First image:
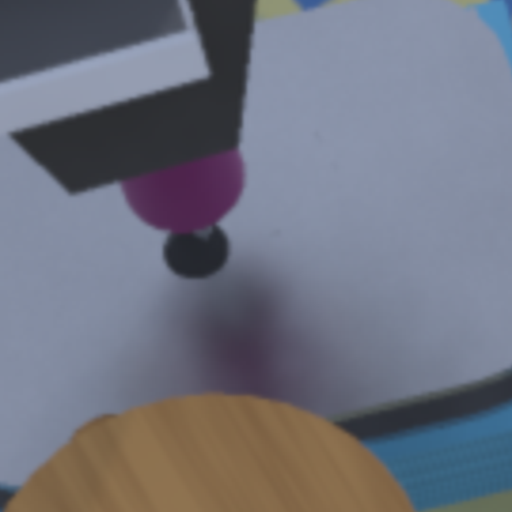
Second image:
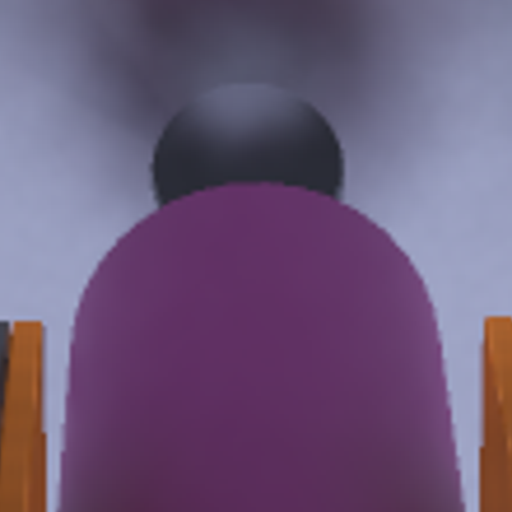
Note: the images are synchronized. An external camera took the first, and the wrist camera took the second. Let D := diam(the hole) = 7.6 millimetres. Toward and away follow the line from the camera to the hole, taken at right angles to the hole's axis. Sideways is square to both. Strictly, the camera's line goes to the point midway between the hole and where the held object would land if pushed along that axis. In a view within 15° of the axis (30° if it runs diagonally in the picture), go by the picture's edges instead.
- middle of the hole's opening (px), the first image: (196, 249)
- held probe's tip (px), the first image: (205, 237)
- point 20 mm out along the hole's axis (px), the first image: (166, 166)
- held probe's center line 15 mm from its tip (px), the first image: (183, 176)
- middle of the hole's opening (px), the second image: (247, 175)
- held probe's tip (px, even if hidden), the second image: (250, 224)
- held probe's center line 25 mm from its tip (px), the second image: (258, 470)
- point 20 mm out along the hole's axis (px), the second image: (256, 359)
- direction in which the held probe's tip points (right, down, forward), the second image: [0.04, -0.39, 0.92]
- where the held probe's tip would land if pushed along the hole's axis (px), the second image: (250, 208)
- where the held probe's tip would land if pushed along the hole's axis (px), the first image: (207, 245)
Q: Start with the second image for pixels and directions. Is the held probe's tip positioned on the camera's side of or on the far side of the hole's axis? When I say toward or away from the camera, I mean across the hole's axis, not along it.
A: far side
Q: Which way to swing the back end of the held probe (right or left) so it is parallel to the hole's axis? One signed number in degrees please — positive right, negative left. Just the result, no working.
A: 0
